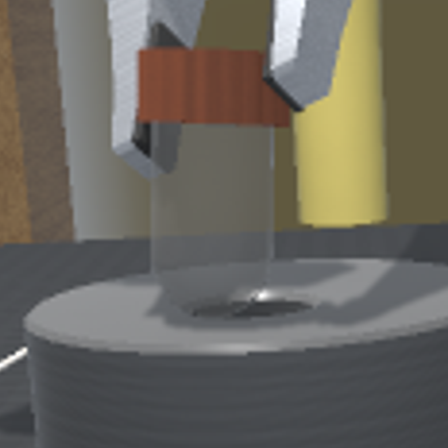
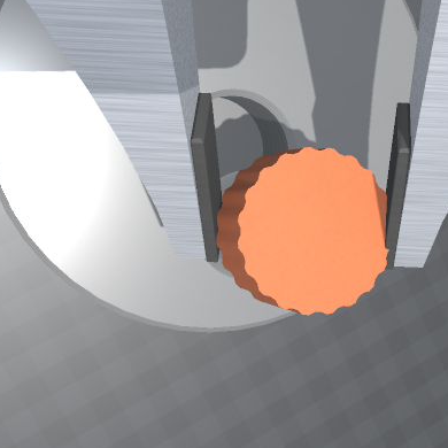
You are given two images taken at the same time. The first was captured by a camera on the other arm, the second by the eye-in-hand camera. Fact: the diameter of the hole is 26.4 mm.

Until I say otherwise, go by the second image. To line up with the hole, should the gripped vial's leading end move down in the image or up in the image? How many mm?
14.7 mm up
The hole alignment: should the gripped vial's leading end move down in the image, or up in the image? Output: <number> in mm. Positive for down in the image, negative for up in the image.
-14.7
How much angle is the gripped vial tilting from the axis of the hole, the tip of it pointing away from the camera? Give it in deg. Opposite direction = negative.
-1
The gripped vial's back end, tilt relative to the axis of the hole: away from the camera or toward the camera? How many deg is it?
1 degree away
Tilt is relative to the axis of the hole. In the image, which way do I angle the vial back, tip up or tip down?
Tip up
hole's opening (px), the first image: x=251, y=304
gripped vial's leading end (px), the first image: x=210, y=316
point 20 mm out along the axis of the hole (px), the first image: x=244, y=208
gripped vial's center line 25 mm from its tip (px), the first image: x=212, y=189
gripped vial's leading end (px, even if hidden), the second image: x=232, y=223
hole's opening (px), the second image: x=234, y=155
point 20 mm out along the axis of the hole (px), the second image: x=259, y=160
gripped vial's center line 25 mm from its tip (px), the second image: x=268, y=226
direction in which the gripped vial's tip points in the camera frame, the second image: [-0.42, -0.01, 0.91]
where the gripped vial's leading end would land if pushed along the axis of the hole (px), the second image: x=231, y=223
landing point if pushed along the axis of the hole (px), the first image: x=211, y=318
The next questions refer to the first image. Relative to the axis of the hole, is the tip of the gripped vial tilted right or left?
left
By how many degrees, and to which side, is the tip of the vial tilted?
5° to the left
